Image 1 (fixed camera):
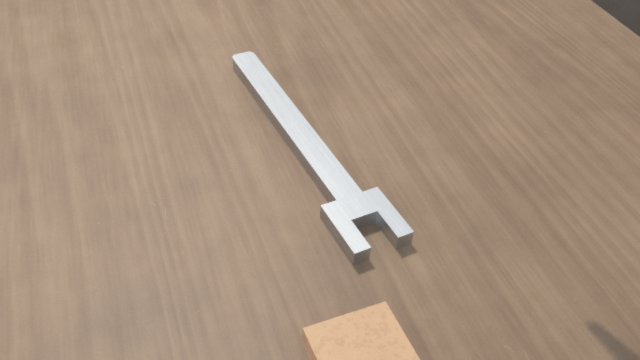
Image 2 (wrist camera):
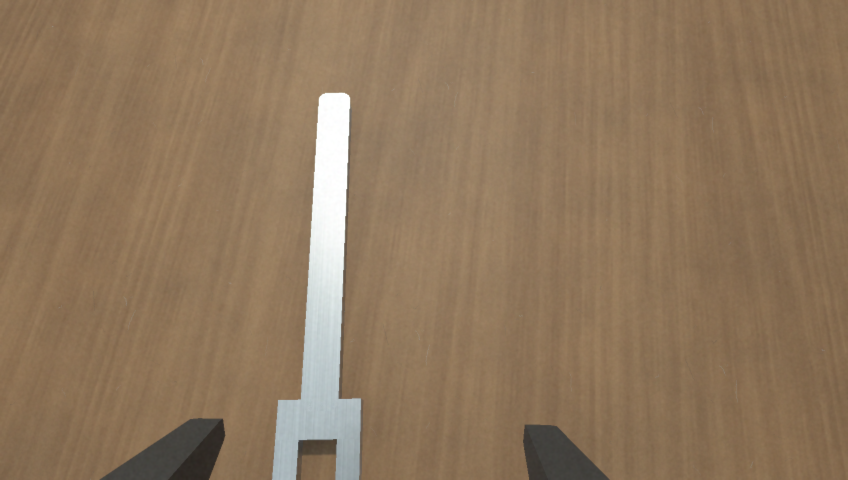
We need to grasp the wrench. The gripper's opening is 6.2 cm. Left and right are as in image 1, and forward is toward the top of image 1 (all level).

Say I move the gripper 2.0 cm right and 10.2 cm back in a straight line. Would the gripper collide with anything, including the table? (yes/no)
no
